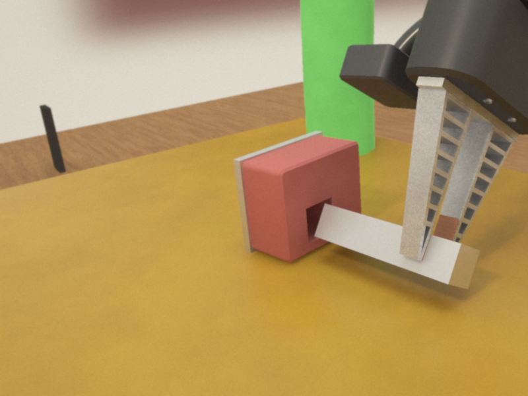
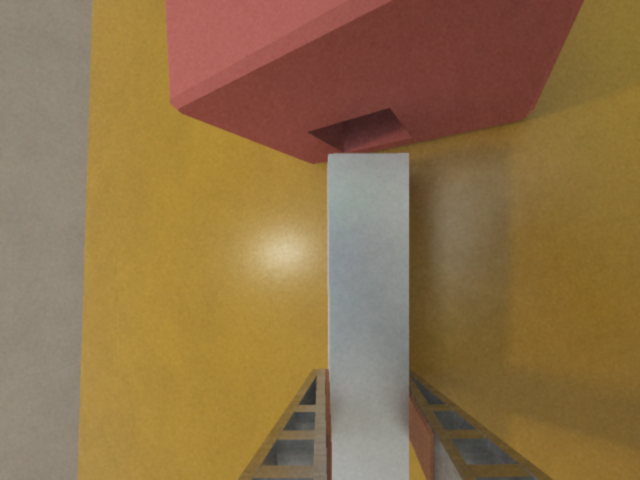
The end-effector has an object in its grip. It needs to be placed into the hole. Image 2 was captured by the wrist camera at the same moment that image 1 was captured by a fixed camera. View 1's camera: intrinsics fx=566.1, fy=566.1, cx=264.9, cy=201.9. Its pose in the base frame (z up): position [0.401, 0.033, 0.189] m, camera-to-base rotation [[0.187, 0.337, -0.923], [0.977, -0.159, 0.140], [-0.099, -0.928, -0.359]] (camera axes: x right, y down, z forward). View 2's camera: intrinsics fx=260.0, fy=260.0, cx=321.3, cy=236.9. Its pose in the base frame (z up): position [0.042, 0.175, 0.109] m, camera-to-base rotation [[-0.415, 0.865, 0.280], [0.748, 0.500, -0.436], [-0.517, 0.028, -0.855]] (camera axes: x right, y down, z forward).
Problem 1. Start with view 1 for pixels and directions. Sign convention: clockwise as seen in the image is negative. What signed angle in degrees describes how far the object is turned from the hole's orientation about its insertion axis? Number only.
-31
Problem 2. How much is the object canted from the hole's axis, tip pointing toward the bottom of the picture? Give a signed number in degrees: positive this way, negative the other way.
-1
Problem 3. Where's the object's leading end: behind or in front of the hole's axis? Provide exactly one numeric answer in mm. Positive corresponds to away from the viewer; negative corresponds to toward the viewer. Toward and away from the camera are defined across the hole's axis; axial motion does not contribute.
0
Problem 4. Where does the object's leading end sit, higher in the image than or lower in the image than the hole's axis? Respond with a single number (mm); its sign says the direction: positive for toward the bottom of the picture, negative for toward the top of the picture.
0
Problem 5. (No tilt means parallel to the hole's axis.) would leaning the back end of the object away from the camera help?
yes
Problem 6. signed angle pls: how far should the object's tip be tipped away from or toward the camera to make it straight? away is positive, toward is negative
-2°
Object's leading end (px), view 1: (330, 223)
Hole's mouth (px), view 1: (320, 220)
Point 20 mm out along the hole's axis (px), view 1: (341, 226)
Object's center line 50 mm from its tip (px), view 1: (385, 241)
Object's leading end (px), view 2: (362, 163)
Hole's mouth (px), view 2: (362, 135)
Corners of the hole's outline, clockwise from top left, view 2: (306, 132), (389, 107), (412, 137), (343, 153)
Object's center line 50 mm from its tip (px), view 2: (362, 307)
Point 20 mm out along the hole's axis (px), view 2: (364, 192)
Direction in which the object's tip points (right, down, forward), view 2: [-0.01, -1.00, -0.03]
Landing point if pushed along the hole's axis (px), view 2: (361, 134)
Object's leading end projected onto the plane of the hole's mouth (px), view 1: (320, 220)
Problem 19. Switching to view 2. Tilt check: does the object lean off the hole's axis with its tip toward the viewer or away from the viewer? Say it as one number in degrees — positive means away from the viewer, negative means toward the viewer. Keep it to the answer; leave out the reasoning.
-1
